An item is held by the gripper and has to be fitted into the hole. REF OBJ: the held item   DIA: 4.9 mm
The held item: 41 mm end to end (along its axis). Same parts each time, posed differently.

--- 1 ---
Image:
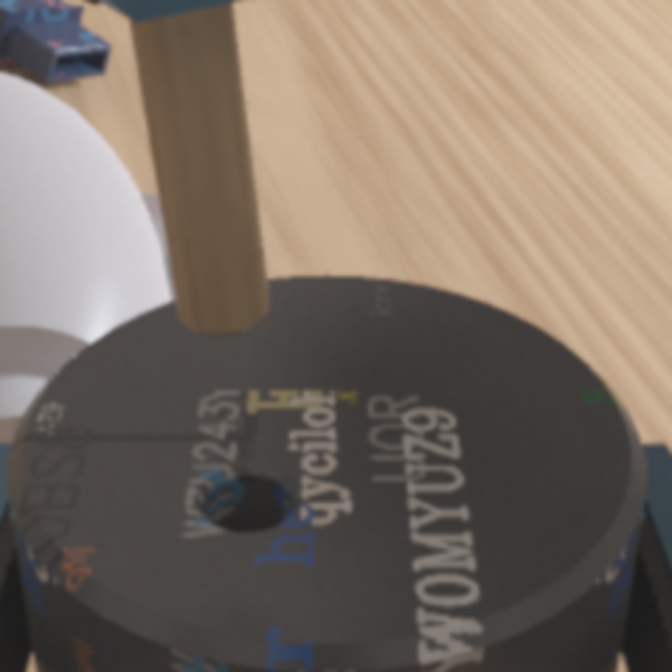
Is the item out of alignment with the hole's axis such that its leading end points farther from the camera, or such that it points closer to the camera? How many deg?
2° farther
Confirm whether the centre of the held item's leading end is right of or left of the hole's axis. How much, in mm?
1 mm left
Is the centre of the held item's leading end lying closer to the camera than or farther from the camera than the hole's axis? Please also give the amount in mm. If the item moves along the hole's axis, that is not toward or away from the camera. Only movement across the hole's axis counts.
1 mm farther
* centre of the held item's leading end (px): (225, 315)
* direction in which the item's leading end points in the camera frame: [0.08, 0.83, 0.55]
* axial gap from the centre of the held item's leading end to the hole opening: 12 mm

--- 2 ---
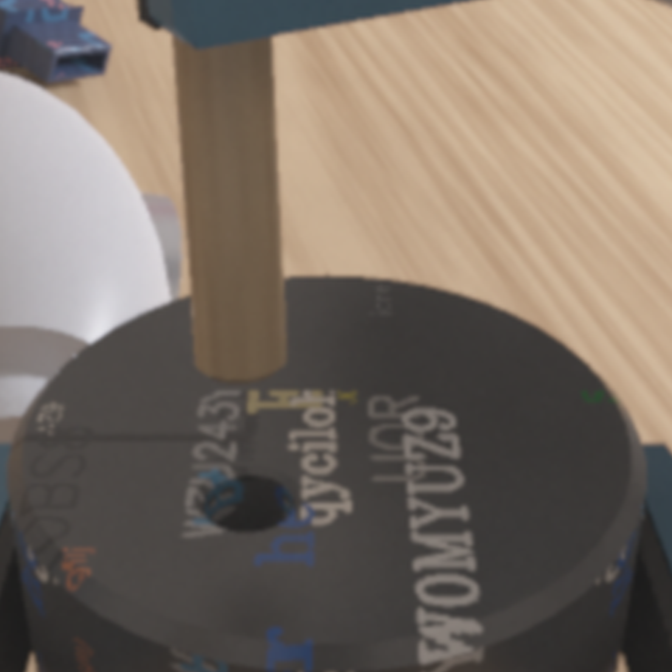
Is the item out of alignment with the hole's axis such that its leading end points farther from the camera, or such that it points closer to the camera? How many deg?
8° closer
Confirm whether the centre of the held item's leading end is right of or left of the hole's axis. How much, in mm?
0 mm
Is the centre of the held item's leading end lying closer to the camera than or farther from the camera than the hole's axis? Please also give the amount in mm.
0 mm
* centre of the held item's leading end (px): (241, 368)
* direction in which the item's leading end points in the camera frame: [0.03, 0.92, 0.40]
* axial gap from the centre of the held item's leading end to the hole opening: 9 mm

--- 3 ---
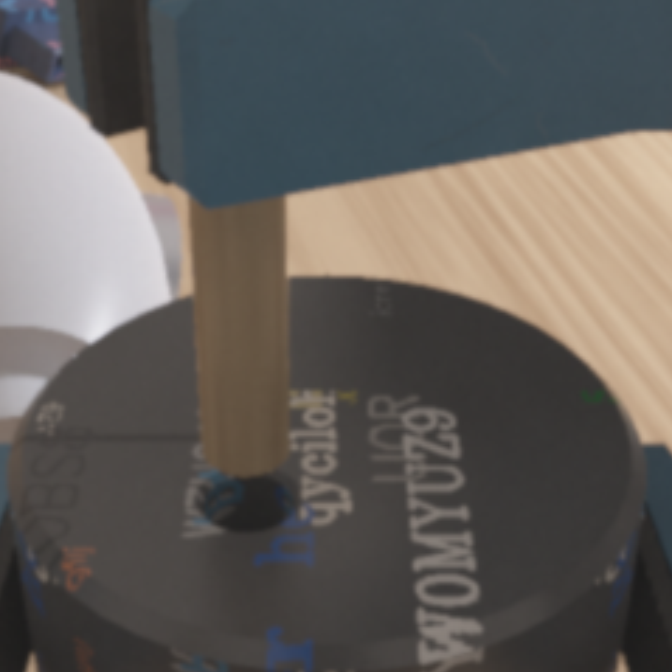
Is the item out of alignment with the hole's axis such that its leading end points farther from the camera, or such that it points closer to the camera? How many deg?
0°
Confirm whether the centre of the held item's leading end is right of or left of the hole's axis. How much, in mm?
0 mm
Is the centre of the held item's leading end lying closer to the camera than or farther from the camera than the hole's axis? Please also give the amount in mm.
0 mm
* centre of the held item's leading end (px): (246, 456)
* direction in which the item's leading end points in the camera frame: [0.00, 0.85, 0.52]
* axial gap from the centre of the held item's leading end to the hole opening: 3 mm

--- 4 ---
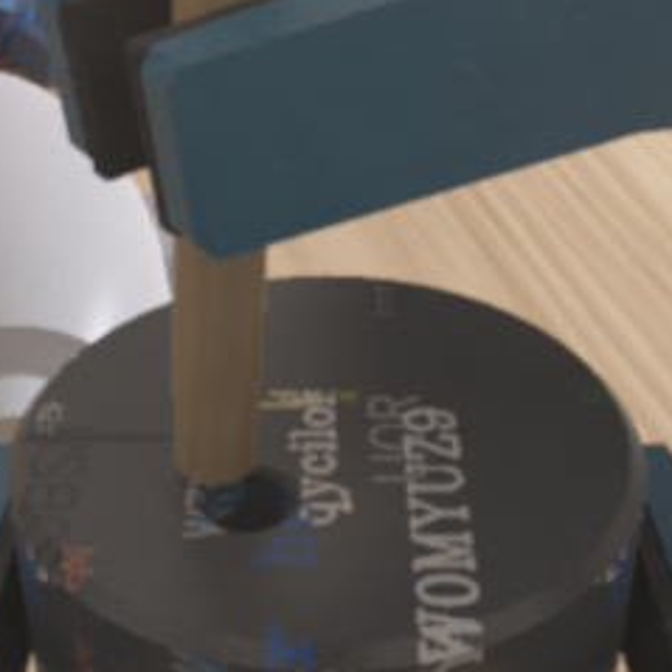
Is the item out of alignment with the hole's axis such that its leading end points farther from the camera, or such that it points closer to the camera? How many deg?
6° farther
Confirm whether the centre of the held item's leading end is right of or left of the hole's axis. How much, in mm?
2 mm left
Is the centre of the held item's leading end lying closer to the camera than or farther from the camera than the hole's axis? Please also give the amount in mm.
3 mm farther
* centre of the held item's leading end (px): (215, 461)
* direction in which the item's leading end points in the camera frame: [-0.07, 0.79, 0.61]
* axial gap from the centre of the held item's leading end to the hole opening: 0 mm

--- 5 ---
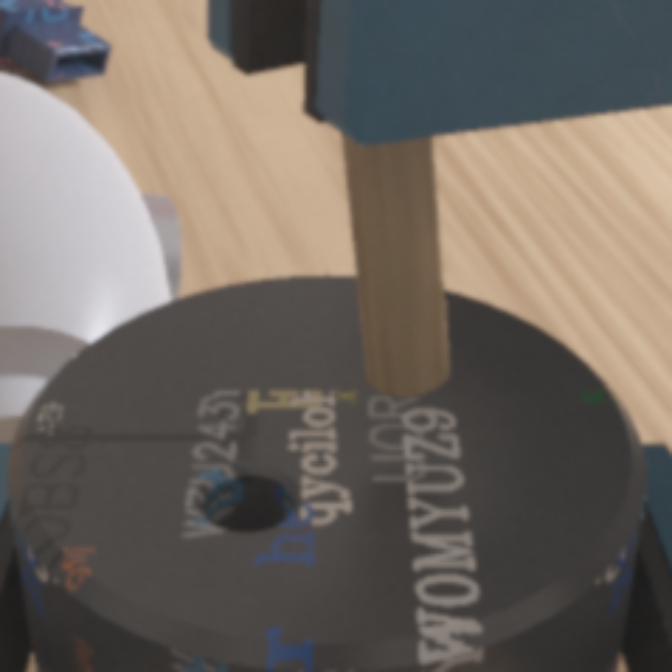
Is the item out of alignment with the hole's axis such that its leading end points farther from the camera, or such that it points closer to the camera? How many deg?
1° closer
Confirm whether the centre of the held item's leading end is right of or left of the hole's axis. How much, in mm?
9 mm right
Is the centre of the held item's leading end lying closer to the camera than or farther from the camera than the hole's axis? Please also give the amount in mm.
6 mm farther
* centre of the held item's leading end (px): (408, 379)
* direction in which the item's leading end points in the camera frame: [0.10, 0.86, 0.51]
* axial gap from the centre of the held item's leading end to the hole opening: 4 mm

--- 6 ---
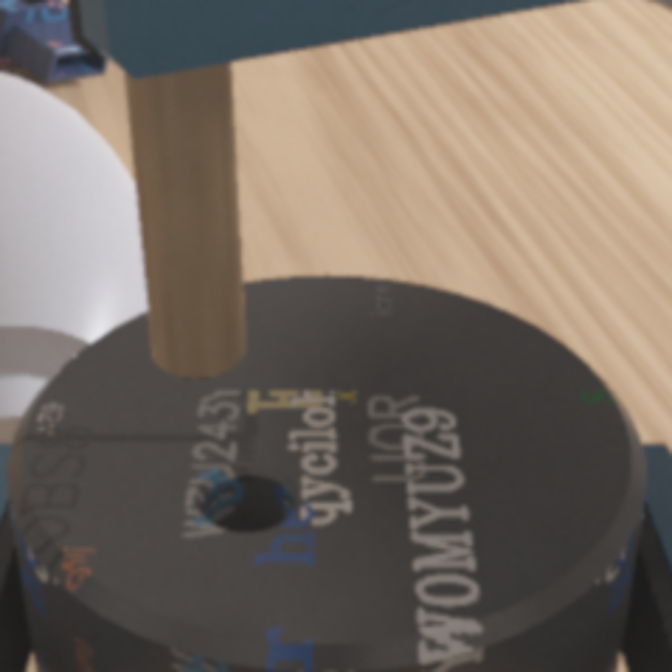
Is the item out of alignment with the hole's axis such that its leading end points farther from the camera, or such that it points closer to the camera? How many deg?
4° farther
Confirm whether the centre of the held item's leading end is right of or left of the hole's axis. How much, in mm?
2 mm left
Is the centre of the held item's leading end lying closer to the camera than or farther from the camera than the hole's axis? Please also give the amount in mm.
1 mm closer
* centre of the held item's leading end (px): (199, 356)
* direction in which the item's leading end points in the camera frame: [0.01, 0.82, 0.57]
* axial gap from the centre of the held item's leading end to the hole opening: 11 mm

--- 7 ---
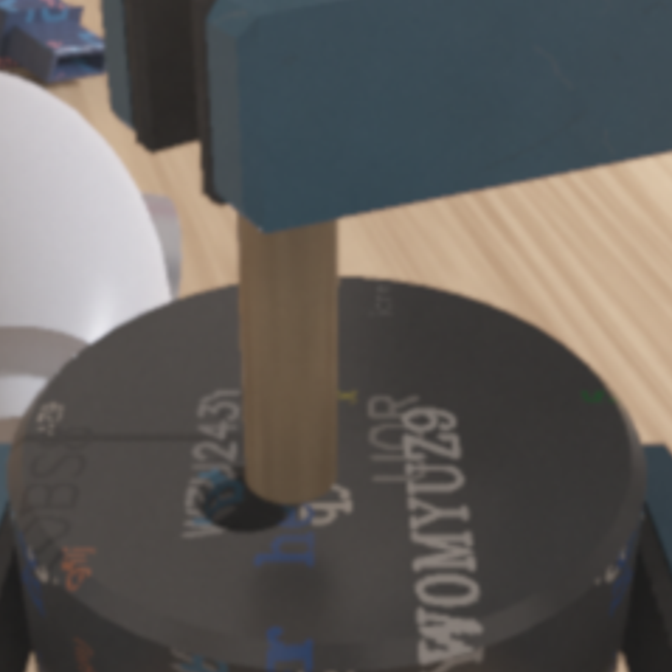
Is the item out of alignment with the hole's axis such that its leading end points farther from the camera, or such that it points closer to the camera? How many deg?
0°
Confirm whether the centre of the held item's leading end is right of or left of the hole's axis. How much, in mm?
2 mm right
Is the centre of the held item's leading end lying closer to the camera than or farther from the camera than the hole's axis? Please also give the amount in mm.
3 mm closer
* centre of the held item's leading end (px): (291, 482)
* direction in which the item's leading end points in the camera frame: [0.00, 0.85, 0.52]
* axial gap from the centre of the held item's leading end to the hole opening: 3 mm

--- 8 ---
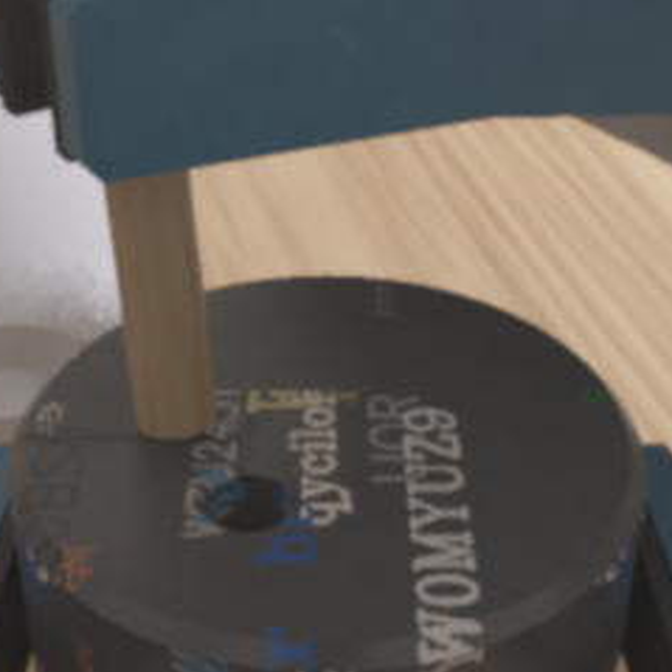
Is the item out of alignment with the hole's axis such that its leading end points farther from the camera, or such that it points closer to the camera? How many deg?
5° closer
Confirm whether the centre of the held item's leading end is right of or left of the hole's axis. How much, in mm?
4 mm left
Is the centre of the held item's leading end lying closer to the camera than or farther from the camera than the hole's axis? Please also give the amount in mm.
7 mm farther
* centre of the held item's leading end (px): (178, 424)
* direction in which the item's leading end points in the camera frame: [0.06, 0.89, 0.45]
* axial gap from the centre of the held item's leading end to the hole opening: 0 mm
